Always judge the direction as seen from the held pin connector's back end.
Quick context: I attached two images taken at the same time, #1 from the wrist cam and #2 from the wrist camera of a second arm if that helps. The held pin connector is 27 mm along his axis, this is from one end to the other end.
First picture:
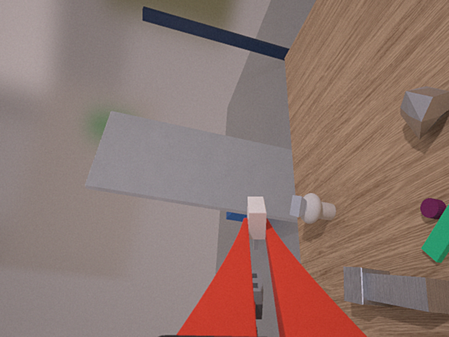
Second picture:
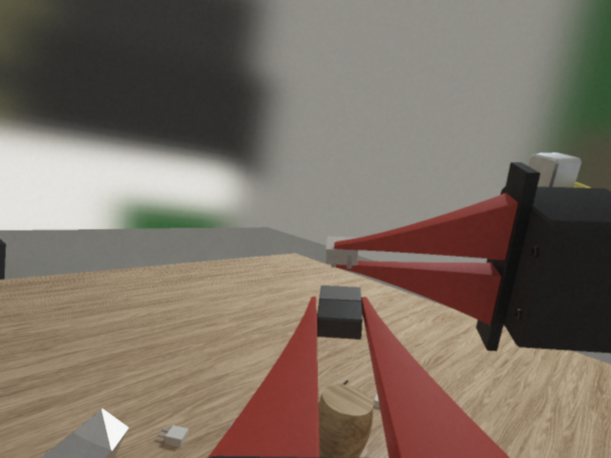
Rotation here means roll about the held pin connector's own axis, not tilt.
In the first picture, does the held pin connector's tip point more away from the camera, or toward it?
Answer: away
